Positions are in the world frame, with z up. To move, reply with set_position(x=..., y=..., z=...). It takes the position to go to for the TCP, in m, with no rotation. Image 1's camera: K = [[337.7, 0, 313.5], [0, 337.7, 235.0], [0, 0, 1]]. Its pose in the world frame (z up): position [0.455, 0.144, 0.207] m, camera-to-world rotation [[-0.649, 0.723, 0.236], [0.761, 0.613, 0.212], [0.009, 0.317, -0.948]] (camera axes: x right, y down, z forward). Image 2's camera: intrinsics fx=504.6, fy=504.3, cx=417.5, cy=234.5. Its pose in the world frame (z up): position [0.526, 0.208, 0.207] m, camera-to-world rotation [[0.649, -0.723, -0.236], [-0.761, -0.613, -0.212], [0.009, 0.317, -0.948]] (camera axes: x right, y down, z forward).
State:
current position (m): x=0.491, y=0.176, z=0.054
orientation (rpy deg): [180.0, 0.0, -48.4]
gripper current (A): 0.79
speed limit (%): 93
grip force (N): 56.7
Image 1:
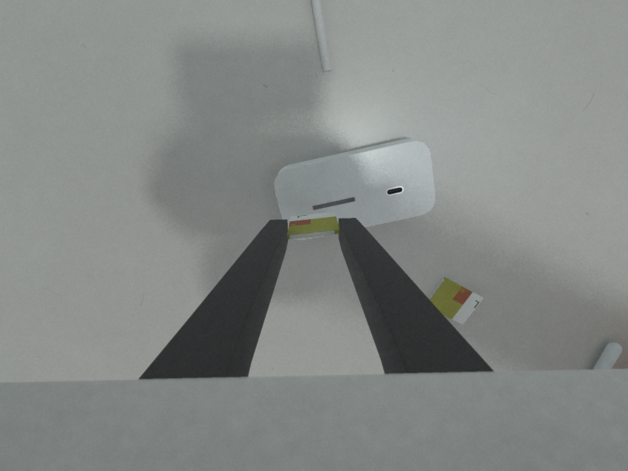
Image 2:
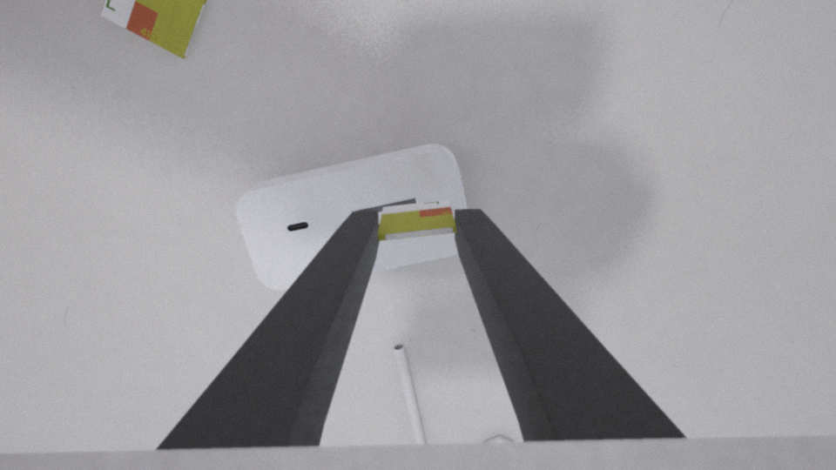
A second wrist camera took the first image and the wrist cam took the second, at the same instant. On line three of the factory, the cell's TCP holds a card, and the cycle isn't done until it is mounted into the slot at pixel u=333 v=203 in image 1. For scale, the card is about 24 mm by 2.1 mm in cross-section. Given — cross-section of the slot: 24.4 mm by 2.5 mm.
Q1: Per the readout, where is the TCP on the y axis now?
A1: 0.176
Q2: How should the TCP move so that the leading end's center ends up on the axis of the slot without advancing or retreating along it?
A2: set_position(x=0.480, y=0.183, z=0.054)
